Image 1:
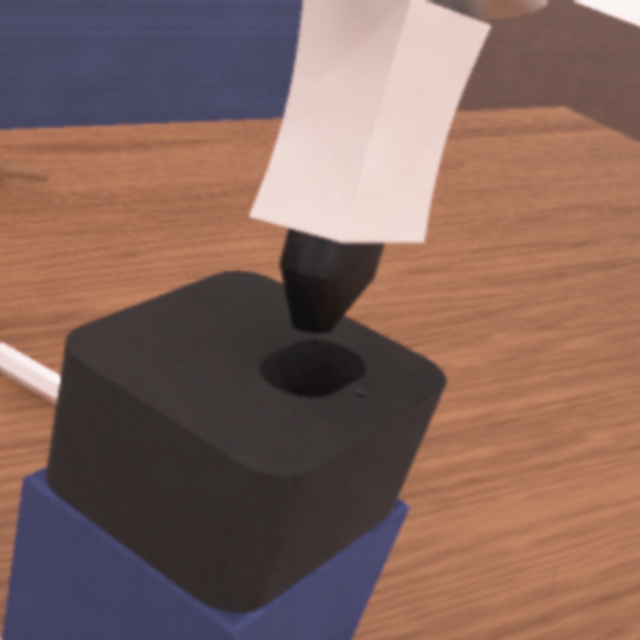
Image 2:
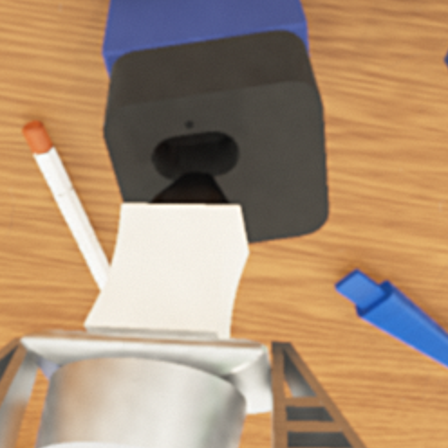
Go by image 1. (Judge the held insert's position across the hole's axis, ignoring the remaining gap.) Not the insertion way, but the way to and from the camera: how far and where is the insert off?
1 mm too far from the camera

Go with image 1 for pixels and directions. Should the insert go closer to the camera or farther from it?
Closer

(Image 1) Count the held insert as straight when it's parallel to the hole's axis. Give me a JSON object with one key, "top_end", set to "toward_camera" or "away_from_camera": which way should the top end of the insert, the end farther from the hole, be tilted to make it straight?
{"top_end": "toward_camera"}

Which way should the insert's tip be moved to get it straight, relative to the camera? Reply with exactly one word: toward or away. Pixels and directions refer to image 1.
away

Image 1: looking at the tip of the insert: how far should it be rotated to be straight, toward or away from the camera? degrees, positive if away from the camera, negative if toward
+15°

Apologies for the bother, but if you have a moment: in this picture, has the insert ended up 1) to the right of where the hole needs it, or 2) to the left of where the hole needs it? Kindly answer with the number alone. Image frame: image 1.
2

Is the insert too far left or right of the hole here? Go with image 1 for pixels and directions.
left

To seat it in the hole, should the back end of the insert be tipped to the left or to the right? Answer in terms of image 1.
right
